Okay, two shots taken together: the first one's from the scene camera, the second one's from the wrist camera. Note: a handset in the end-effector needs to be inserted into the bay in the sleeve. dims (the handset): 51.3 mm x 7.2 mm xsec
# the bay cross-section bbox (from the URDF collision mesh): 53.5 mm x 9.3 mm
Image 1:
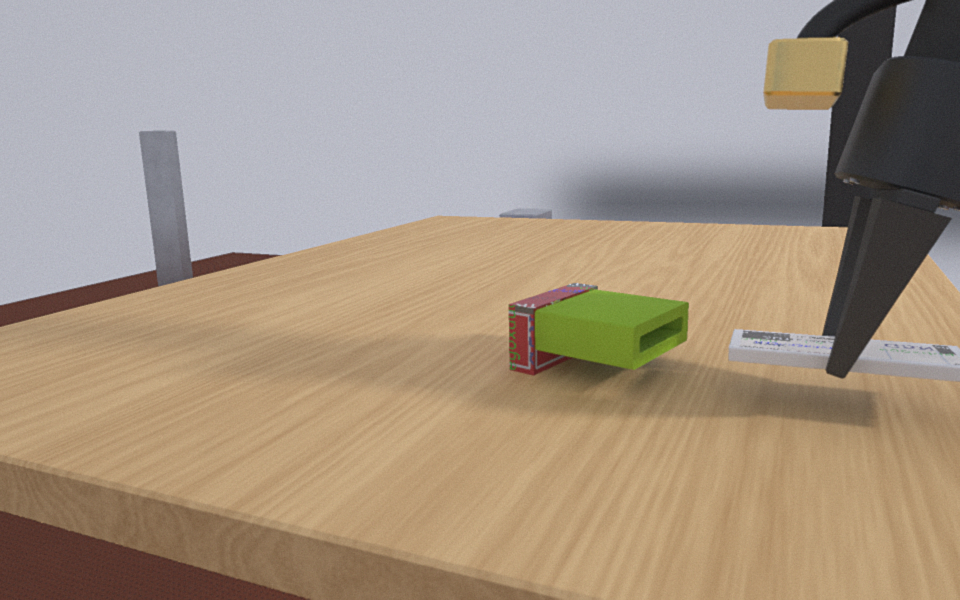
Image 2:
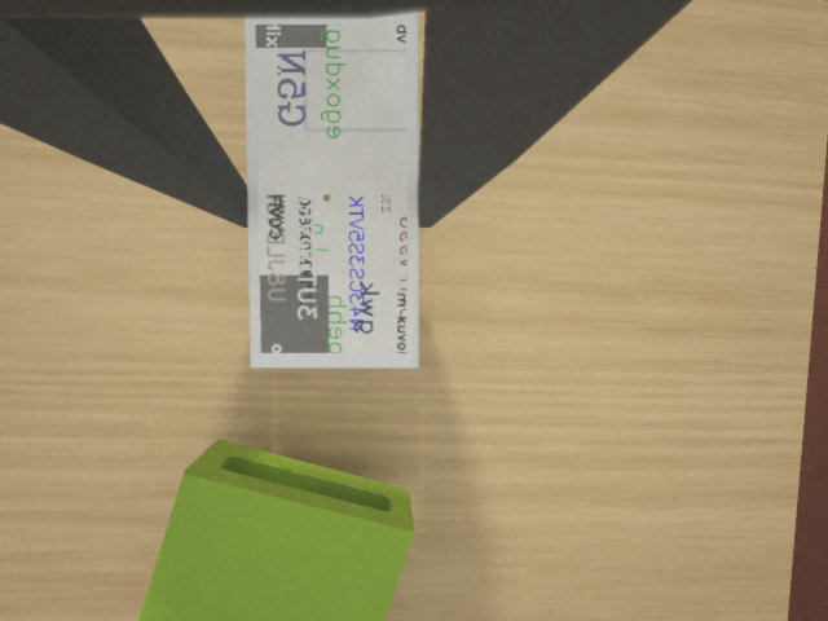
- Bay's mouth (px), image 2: (309, 482)
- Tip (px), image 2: (336, 366)
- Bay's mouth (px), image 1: (662, 334)
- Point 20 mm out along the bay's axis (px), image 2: (328, 422)
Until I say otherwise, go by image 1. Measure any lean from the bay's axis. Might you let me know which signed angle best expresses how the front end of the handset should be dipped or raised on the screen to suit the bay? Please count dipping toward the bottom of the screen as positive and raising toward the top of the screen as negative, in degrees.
-5°
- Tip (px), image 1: (731, 344)
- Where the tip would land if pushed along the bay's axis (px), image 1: (664, 332)
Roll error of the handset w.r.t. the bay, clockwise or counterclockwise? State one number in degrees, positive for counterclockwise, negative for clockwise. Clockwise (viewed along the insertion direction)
-5
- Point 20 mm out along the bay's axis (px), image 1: (697, 339)
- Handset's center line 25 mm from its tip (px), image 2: (335, 286)
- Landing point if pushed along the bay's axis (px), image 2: (300, 480)
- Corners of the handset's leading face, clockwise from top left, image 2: (251, 368), (259, 365), (416, 365), (416, 368)
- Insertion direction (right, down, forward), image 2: [-0.30, 0.95, 0.02]
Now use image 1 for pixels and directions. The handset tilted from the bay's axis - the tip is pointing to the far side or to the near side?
Near side
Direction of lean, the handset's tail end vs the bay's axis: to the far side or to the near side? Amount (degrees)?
17° to the far side
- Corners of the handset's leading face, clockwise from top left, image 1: (733, 329), (733, 340), (727, 360), (728, 347)
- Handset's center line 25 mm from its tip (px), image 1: (782, 348)
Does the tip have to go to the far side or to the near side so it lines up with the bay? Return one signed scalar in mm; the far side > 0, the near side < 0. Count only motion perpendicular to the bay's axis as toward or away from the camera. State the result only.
-2.7
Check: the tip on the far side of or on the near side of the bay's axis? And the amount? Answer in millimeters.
2.7 mm to the far side
